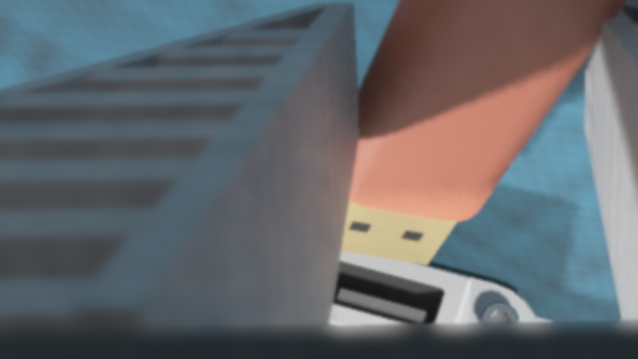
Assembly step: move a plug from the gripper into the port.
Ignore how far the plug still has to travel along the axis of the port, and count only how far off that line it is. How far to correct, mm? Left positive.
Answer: -0.7 mm
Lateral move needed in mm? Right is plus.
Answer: 0.7 mm
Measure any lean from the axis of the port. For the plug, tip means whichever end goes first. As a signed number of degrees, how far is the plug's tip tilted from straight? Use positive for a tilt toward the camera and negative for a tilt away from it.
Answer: -3.1°
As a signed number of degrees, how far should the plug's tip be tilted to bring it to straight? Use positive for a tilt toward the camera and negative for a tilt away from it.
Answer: +3.1°
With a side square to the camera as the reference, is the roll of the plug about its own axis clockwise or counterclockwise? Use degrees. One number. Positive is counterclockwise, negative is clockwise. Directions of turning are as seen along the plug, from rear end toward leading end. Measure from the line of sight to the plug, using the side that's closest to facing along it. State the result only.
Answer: 23.2
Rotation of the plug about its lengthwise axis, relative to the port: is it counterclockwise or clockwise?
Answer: Counterclockwise
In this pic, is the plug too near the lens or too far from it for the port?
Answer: Too far
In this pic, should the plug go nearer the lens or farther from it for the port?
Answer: Nearer
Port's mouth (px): (383, 294)
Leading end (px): (372, 237)
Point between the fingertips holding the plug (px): (471, 66)
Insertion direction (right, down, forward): [-0.03, 0.64, 0.77]
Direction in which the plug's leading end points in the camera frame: [-0.33, 0.59, 0.73]
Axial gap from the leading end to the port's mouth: 8.7 mm
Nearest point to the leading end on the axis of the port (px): (380, 256)
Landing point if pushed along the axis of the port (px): (375, 276)
